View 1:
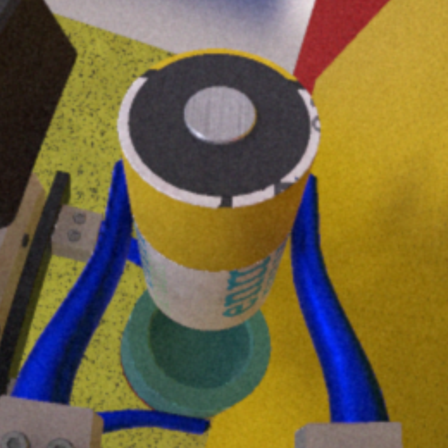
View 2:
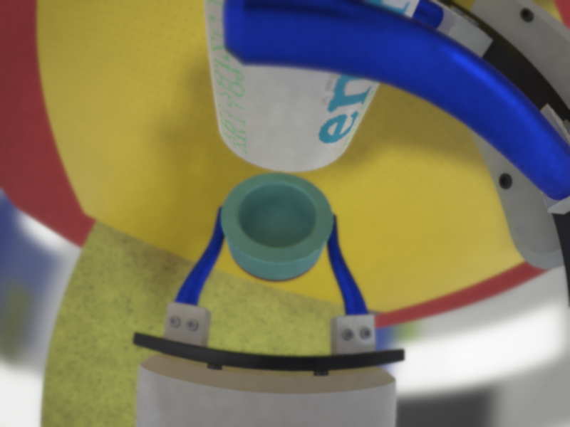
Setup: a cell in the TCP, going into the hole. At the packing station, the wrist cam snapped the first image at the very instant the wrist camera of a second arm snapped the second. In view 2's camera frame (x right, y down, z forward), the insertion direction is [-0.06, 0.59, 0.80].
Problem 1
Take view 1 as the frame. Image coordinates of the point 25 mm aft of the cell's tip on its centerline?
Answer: (212, 223)
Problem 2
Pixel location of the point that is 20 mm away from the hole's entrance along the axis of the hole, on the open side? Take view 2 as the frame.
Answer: (279, 179)
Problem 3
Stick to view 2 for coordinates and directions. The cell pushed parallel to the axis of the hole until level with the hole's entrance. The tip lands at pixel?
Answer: (277, 233)
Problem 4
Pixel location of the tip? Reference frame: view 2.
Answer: (286, 117)
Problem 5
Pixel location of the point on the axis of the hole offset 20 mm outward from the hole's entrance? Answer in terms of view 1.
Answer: (217, 319)
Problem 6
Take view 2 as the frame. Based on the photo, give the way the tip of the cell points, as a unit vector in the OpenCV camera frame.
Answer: [-0.11, 0.39, 0.91]
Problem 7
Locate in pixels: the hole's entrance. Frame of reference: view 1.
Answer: (201, 338)
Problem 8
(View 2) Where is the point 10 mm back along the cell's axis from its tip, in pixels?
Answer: (291, 85)
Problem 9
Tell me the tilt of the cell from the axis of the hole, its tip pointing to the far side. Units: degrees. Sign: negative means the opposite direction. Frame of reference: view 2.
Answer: 13
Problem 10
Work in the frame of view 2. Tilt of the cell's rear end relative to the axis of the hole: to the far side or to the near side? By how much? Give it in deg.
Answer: 13° to the near side
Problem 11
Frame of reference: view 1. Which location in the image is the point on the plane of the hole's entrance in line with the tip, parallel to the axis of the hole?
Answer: (168, 332)
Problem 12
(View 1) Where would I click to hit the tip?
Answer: (209, 269)
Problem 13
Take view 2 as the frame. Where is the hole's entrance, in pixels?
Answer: (277, 210)
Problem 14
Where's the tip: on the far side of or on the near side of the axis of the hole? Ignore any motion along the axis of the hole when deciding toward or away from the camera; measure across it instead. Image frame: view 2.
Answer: near side
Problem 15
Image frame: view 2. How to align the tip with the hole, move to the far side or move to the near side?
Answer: far side
